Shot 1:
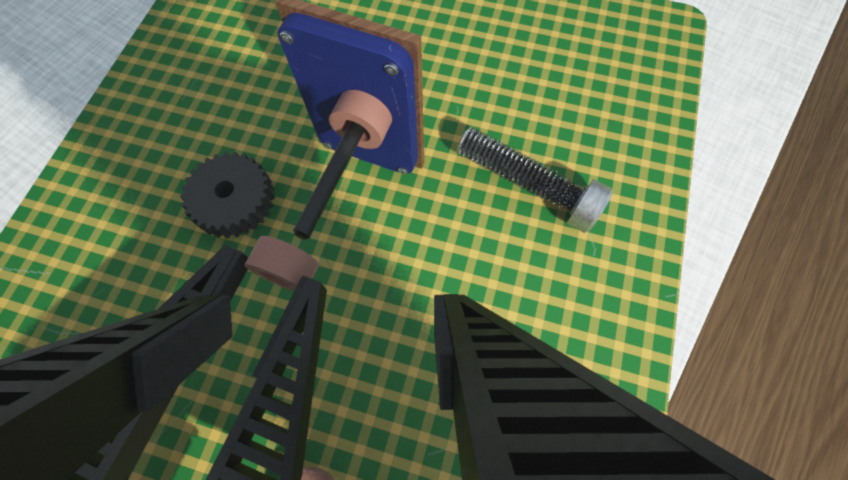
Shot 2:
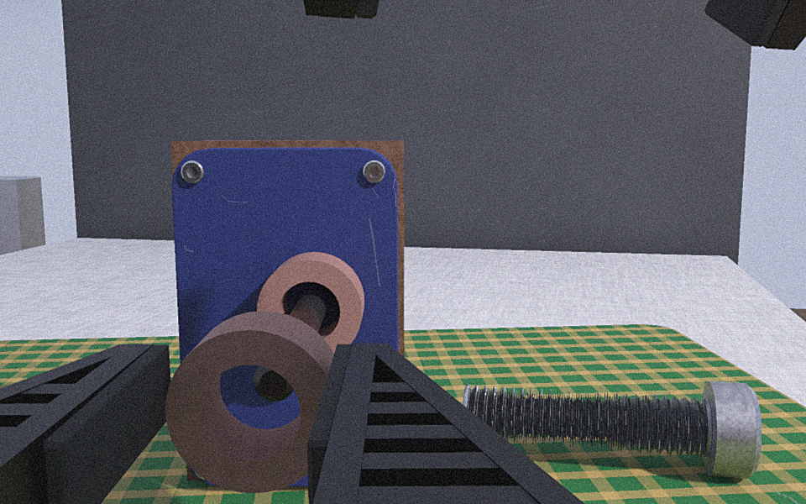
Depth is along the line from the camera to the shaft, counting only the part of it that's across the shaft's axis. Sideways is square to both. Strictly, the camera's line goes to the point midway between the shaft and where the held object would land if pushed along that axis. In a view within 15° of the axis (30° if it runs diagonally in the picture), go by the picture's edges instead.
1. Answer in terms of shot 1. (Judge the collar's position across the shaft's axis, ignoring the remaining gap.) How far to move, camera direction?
1.8 mm away from the camera.

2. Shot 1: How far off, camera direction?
1.8 mm too close to the camera.

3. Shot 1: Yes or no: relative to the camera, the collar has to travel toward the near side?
No

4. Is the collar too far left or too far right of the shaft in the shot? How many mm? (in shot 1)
Left, 0.8 mm

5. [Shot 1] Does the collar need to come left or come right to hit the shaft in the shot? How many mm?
Right, 0.8 mm

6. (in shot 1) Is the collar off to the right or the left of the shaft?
It's off to the left.
